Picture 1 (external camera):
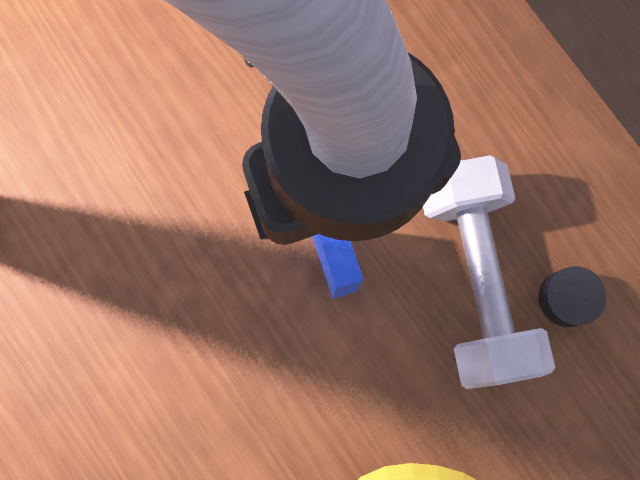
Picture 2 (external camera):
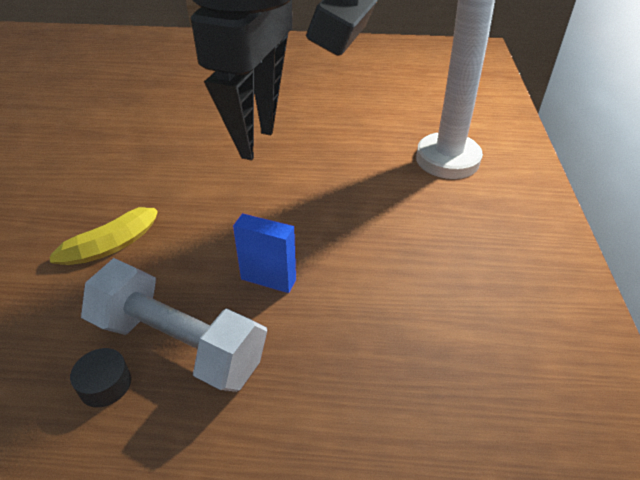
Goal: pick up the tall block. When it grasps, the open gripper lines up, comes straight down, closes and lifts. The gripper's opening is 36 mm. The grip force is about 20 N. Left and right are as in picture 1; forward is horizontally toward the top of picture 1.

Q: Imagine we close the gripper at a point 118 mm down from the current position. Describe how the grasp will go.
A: It's held firmly, and lifts cleanly.
